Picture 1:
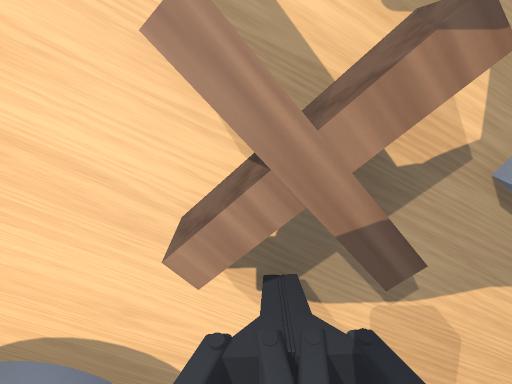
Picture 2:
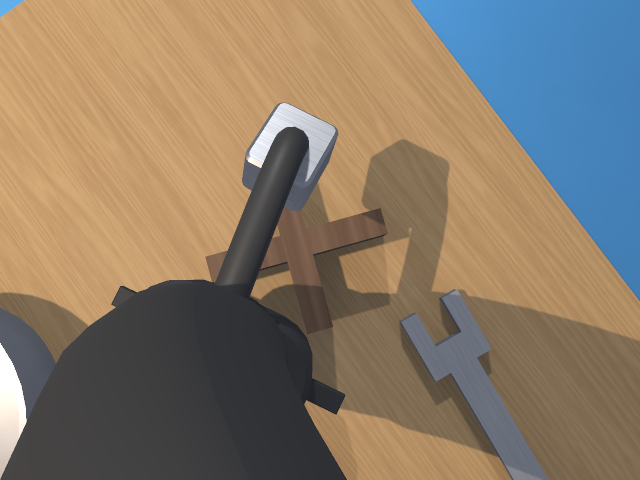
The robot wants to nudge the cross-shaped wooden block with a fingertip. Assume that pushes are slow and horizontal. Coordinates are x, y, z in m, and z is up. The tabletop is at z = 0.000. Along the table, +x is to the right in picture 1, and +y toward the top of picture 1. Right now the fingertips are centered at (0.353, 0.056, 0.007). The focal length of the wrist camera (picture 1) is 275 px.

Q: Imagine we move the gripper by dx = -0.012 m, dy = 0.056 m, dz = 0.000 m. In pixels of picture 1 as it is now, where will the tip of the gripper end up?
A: (246, 156)

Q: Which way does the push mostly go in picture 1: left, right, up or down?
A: up

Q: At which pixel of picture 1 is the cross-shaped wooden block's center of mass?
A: (302, 155)

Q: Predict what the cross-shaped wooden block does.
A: It slides, and turns clockwise by about 25° (seen from above).

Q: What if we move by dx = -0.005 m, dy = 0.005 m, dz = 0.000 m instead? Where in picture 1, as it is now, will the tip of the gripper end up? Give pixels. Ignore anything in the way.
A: (267, 283)
